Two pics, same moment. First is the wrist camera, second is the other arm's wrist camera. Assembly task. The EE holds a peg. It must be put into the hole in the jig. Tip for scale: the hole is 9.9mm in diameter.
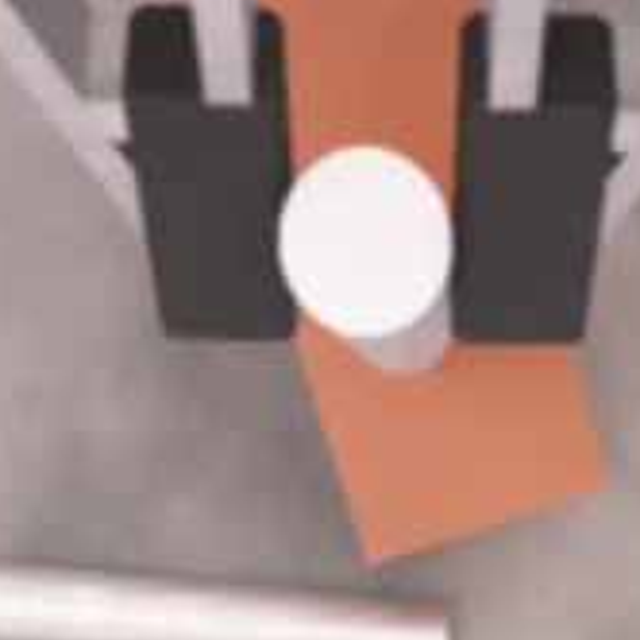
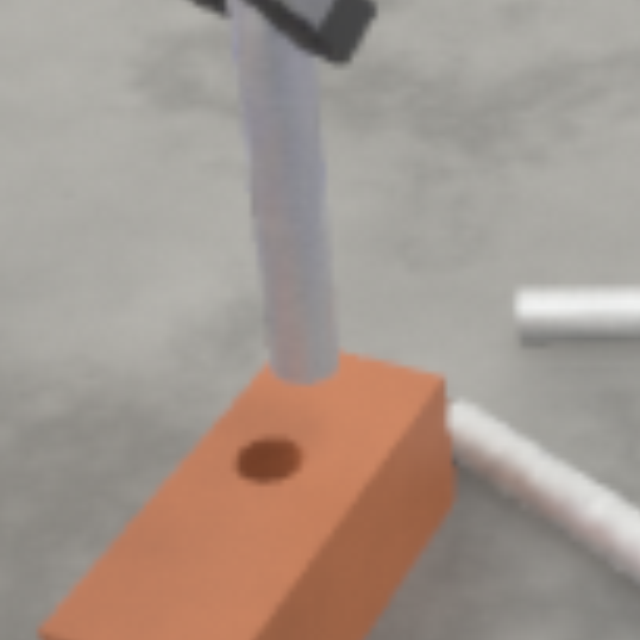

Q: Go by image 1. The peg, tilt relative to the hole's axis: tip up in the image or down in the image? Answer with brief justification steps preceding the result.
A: Tip at [401, 320]
50 mm back along its center line: [375, 265]
If it were straight, that would be at [405, 227]
The difference has a component of 38.4 px down in the image
At about 17.43 px/mm, that's 38.4 / 17.43 = 2.2 mm
Its top leans asin(2.2 / 50) = 3° that way, so its tip points up in the image
Answer: up

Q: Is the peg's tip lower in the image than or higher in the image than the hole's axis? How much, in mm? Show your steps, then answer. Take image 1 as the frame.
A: Tip at [401, 320], hole at [429, 262]
Gap along the axis ≈ 14.4 mm
Pushed straight in, it lands at [401, 336]
Its miss has a component of 74.7 px down in the image
Scale that way ≈ 10.67 px/mm
Offset = 74.7 / 10.67 = 7.0 mm
Answer: lower, 7.0 mm

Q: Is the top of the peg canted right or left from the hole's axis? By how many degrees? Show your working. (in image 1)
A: Tip at [401, 320]
50 mm back along its center line: [375, 265]
If it were straight, that would be at [405, 227]
The difference has a component of 29.5 px left
At about 15.83 px/mm, that's 29.5 / 15.83 = 1.9 mm
Its top leans asin(1.9 / 50) = 2° that way, so its tip points right
Answer: left, 2°
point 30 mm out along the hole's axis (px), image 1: [436, 206]
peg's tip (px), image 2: [305, 363]
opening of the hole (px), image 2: [269, 460]
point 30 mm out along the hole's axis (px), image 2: [233, 284]
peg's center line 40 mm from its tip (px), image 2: [278, 92]
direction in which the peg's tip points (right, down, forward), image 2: [-0.02, 0.69, 0.72]
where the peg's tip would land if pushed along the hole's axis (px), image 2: [319, 443]

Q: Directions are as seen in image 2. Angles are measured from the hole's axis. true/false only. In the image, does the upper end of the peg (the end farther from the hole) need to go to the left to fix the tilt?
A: true

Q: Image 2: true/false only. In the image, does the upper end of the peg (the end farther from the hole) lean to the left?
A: false
